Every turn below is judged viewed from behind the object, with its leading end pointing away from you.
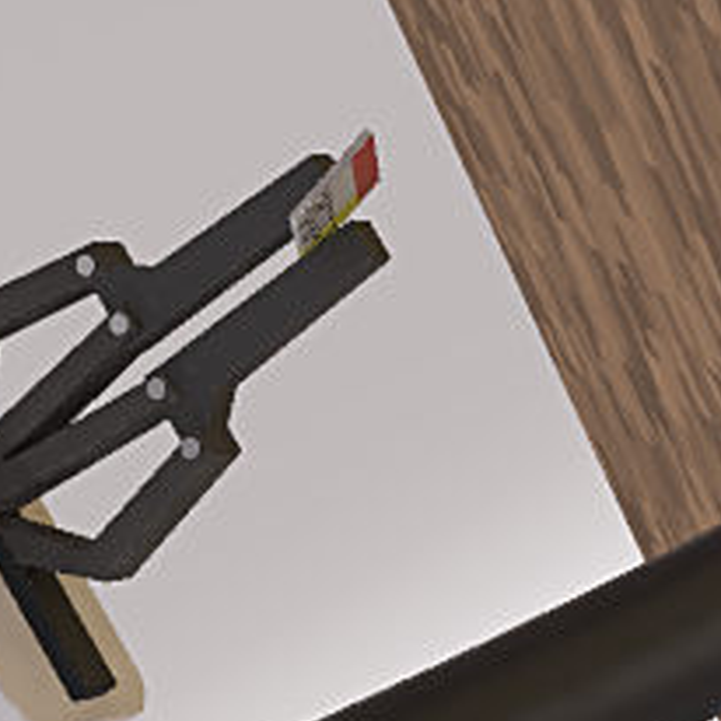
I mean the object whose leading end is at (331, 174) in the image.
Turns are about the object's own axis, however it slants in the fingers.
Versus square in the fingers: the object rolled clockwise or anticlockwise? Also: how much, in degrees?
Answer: 20° clockwise
